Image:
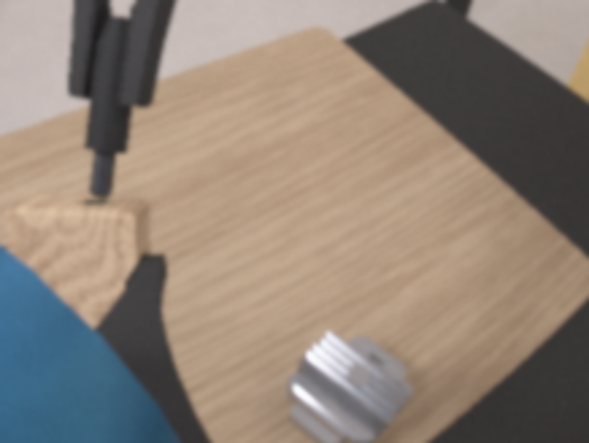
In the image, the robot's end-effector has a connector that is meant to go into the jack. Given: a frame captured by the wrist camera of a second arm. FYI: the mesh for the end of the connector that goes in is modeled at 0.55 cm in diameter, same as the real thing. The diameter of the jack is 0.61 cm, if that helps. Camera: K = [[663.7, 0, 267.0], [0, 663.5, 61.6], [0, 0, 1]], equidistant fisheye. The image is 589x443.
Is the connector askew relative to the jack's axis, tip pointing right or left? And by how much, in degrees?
left, 8 deg
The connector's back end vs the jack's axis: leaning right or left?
right
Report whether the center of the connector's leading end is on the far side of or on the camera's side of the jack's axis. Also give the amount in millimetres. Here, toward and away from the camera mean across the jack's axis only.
Hard to tell from this view: somewhere between 15.0 mm to the camera's side and 1.0 mm to the camera's side. I'd look again from closer, or from another side.
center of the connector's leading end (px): [100, 196]
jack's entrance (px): [95, 202]
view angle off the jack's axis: 79 deg
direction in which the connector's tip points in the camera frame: [-0.13, 0.99, -0.07]
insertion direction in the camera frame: [0.00, 1.00, -0.02]
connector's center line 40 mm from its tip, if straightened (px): [98, 26]
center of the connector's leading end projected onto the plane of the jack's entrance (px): [100, 204]
